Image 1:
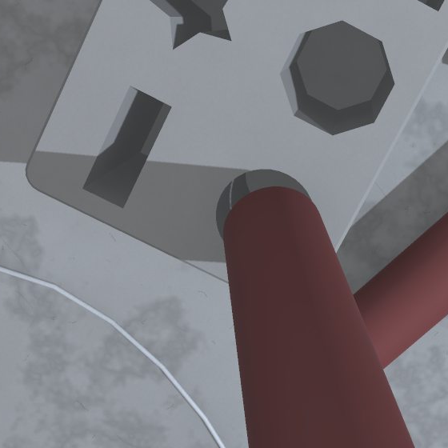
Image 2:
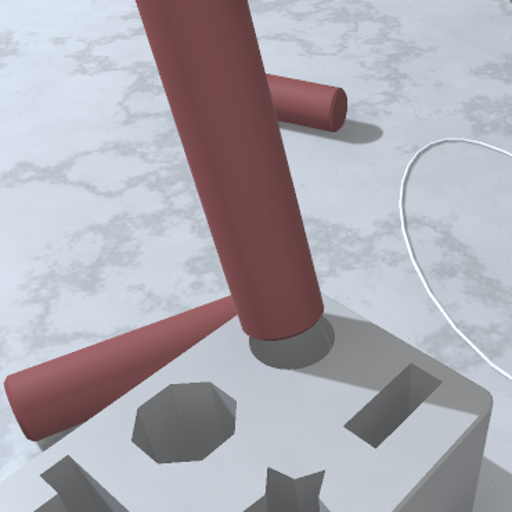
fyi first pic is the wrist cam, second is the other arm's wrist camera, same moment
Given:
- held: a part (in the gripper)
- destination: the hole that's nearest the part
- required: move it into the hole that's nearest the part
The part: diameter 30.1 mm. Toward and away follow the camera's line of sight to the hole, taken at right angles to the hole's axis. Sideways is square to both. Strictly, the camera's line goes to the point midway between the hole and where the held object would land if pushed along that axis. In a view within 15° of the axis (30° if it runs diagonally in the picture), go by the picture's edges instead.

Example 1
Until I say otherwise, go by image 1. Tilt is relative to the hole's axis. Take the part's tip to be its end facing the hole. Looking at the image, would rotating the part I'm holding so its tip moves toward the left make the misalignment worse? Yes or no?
Yes
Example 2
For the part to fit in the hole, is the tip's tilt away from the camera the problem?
No
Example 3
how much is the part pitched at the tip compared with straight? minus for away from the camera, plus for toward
+5°
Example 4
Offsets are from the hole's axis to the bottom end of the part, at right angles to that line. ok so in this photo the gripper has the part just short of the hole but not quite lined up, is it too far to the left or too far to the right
too far to the right
